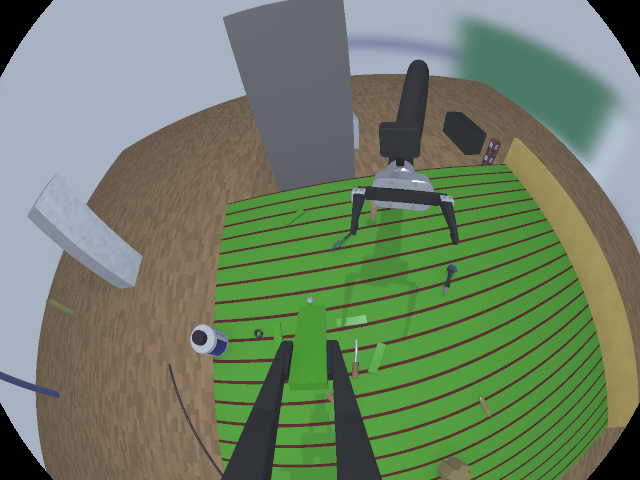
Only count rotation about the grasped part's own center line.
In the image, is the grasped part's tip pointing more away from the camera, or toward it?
Away
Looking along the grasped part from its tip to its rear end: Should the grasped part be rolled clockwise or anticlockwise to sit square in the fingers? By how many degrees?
Anticlockwise, 5°
